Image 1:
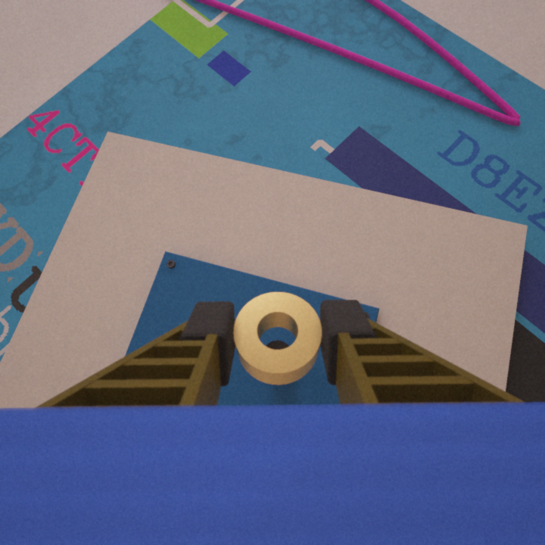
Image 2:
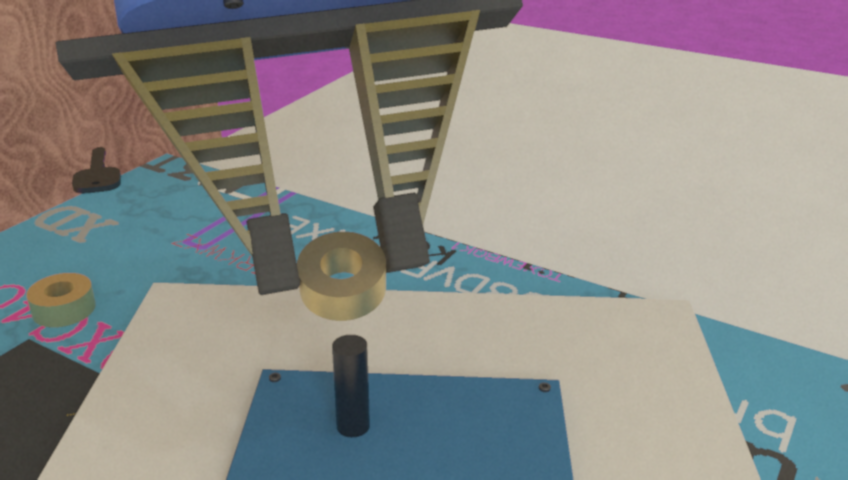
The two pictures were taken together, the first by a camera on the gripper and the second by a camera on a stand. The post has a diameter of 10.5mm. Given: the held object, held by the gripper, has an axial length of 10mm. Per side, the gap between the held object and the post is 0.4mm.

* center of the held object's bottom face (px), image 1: (277, 344)
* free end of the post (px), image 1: (277, 355)
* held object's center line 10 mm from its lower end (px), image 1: (277, 330)
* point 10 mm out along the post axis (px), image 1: (275, 352)
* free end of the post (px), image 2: (349, 344)
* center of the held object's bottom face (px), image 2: (343, 287)
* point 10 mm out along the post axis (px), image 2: (348, 316)
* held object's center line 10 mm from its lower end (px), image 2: (341, 263)
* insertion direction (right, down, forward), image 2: [-0.01, 0.87, 0.50]
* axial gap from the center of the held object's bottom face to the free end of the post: 0.0211 m
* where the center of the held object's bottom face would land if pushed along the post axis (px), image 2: (345, 348)
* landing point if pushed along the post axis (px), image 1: (281, 351)
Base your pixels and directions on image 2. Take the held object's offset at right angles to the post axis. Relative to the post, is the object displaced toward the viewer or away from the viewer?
Toward the viewer
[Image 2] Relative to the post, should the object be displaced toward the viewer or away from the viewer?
Away from the viewer
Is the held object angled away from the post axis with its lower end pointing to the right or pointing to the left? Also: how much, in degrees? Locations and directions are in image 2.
right, 1°
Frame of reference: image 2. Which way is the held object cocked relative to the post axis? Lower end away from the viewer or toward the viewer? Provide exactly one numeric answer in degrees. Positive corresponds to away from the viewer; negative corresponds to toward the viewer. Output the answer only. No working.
16
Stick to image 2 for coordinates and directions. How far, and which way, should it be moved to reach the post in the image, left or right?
1.2 mm right
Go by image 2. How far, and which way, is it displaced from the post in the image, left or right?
1.2 mm left
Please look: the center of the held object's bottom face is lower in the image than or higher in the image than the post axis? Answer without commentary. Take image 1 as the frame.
higher
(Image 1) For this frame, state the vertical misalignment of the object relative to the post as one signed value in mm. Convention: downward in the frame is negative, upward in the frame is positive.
+1.4 mm
